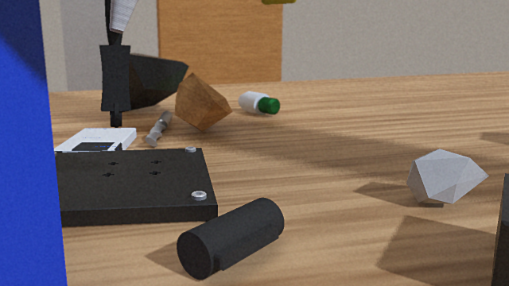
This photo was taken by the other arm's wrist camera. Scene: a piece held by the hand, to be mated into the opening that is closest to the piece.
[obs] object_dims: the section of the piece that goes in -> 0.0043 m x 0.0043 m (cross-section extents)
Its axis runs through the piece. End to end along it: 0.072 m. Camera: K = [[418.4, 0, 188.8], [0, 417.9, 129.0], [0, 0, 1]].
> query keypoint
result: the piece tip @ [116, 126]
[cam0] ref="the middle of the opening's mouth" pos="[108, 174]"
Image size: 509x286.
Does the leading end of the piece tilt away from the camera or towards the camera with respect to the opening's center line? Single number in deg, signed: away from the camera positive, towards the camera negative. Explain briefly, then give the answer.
If it were straight, the piece would be seen about 78° from end-on
It's seen about 77° from end-on
Its top leans 78 - 77 = 1° towards the camera, so its leading end points away from the camera
Answer: 1
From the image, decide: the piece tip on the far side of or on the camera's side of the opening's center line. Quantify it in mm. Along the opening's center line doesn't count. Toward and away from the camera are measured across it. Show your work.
Leading end at [116, 126], opening at [108, 174]
Gap along the axis ≈ 18.9 mm
Pushed straight in, it lands at [119, 174]
Its miss has a component of 1.1 px towards the camera
Scale that way ≈ 0.82 px/mm
Offset = 1.1 / 0.82 = 1.3 mm
Answer: camera's side, 1.3 mm
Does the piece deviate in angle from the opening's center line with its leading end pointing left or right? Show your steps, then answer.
Leading end at [116, 126]
30 mm back along its center line: [114, 44]
If it were straight, that would be at [110, 44]
The difference has a component of 4.0 px right
At about 2.85 px/mm, that's 4.0 / 2.85 = 1.4 mm
Its top leans asin(1.4 / 30) = 3° that way, so its leading end points left
Answer: left
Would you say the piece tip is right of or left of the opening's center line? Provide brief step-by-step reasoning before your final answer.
Leading end at [116, 126], opening at [108, 174]
Gap along the axis ≈ 18.9 mm
Pushed straight in, it lands at [119, 174]
Its miss has a component of 11.1 px right
Scale that way ≈ 2.66 px/mm
Offset = 11.1 / 2.66 = 4.2 mm
Answer: right
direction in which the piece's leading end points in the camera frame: [-0.03, 0.97, 0.24]
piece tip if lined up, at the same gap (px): [104, 126]
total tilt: 3°
